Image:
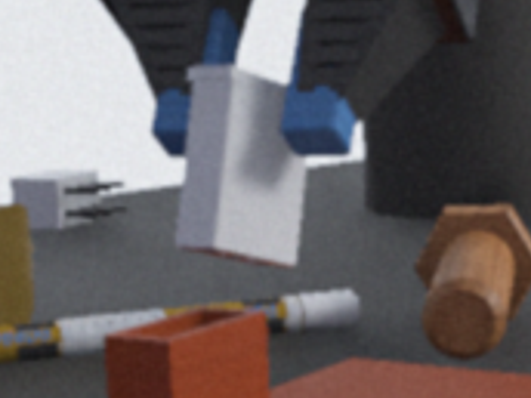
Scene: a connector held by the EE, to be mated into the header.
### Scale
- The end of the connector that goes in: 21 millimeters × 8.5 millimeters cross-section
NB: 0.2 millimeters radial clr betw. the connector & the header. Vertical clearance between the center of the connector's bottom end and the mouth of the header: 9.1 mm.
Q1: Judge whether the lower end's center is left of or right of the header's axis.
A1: Right
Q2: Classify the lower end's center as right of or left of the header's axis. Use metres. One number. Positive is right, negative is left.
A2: 0.008
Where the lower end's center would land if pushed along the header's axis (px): (238, 313)
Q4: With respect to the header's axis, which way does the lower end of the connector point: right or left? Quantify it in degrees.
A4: 9° left
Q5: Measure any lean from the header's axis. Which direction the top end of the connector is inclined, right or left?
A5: It is inclined to the right.
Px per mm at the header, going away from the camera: 1.2
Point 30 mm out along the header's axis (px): (175, 132)
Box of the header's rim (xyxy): [121, 308, 248, 337]
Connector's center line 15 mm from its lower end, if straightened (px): (231, 164)
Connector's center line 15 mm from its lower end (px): (246, 165)
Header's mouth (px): (186, 322)
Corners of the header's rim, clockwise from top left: (121, 333), (204, 308), (248, 312), (166, 337)
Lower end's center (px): (236, 257)
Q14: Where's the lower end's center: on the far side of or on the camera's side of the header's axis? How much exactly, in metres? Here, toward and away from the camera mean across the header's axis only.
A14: Can't tell exactly from this view: somewhere between 0.002 m to the camera's side and 0.010 m to the far side. A closer look or another angle would help.
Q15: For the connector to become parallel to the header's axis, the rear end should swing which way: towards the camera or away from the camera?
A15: Towards
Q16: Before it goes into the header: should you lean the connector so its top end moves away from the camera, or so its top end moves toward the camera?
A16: toward
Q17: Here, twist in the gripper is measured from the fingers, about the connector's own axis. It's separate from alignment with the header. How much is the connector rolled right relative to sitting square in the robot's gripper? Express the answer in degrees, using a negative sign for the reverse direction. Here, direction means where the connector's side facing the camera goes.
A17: -19
